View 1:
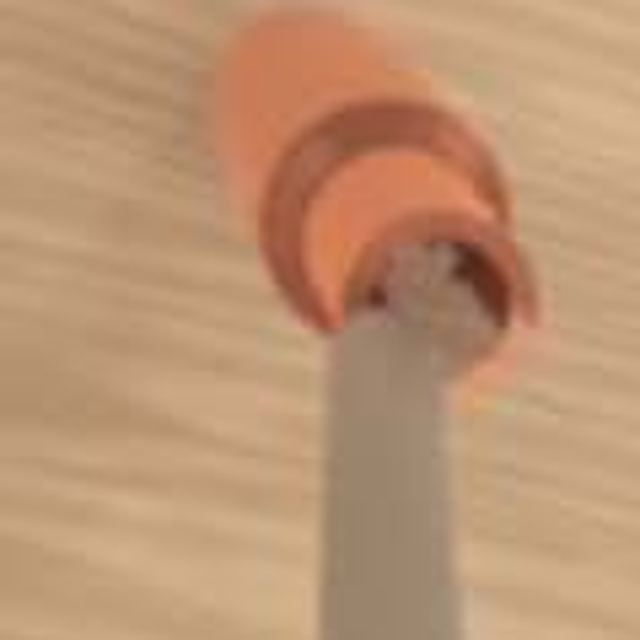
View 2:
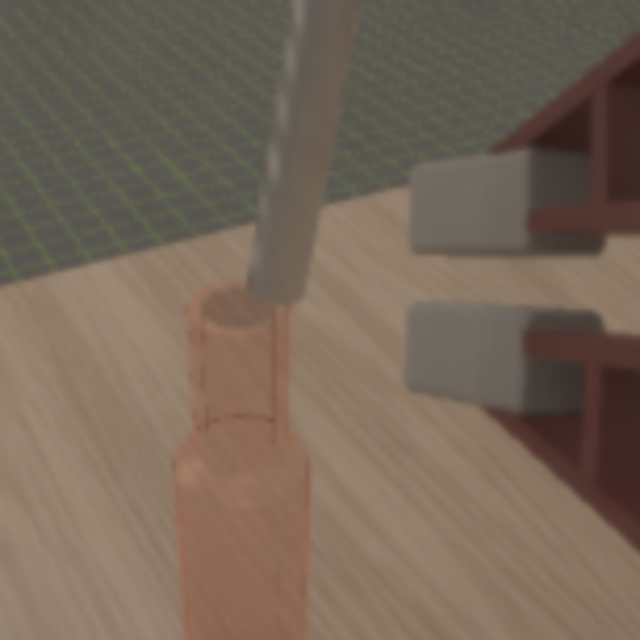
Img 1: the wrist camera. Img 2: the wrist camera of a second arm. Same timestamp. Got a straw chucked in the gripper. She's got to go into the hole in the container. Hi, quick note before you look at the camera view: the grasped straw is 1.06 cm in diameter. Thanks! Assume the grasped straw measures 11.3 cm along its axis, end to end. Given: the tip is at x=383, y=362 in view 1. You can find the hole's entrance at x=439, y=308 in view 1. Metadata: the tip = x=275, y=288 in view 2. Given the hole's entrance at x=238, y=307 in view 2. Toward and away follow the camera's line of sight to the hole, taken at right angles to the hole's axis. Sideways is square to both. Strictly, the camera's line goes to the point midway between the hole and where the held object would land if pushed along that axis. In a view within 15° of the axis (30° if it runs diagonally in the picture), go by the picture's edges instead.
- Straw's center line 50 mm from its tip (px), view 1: x=389, y=596
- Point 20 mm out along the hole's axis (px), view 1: x=475, y=363
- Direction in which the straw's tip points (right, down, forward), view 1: [-0.03, -0.45, 0.89]
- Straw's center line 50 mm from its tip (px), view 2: x=321, y=25
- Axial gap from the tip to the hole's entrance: 4.9 mm
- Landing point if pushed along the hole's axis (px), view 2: x=275, y=312
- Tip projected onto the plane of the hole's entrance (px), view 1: x=376, y=349

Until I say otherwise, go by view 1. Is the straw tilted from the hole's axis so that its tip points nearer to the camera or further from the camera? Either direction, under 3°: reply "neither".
neither

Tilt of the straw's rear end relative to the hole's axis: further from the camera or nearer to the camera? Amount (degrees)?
Further, 1°

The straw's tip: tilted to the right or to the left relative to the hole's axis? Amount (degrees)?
Right, 9°

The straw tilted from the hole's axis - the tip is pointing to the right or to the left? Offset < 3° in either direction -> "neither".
Right

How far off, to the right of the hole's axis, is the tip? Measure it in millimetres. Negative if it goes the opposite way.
-7.1

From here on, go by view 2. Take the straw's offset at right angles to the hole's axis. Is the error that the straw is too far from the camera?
No

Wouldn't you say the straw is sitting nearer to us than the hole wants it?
Yes

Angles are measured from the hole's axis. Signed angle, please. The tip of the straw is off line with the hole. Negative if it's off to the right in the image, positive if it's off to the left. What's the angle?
9°

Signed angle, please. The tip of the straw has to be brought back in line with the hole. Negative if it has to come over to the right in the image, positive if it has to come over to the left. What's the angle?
-9°
